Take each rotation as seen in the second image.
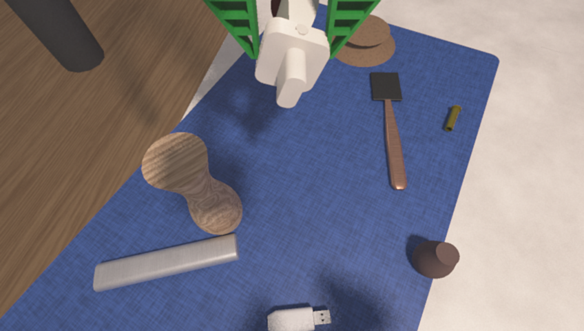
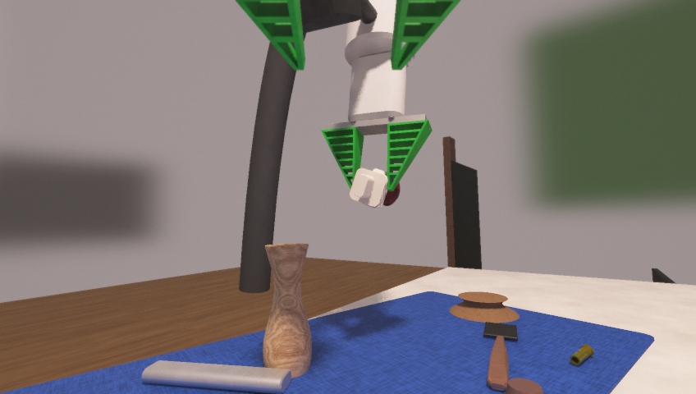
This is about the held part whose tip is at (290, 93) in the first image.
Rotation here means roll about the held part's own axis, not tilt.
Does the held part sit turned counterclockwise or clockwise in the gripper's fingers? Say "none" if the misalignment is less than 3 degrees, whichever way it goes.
clockwise
